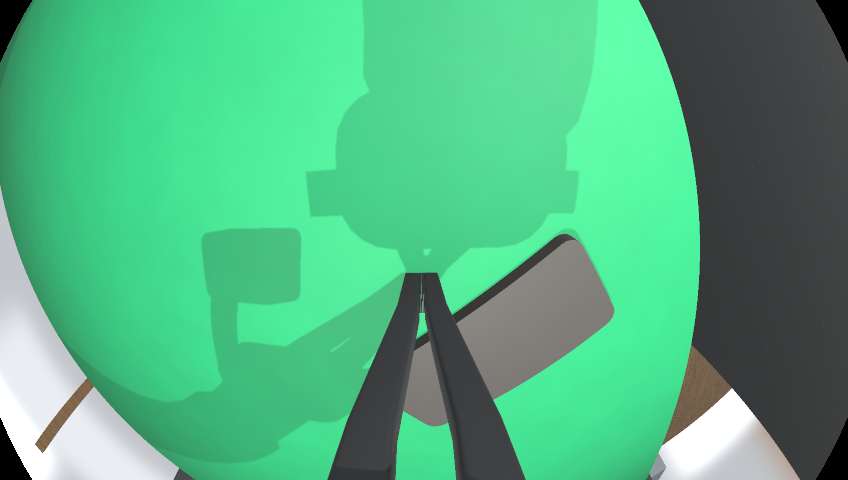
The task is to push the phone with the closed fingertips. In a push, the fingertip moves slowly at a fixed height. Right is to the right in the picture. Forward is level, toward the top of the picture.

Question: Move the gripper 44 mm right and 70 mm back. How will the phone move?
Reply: It slides, and turns counterclockwise by about 20° (seen from above).

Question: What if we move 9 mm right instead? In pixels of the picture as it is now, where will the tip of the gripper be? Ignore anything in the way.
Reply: [441, 281]
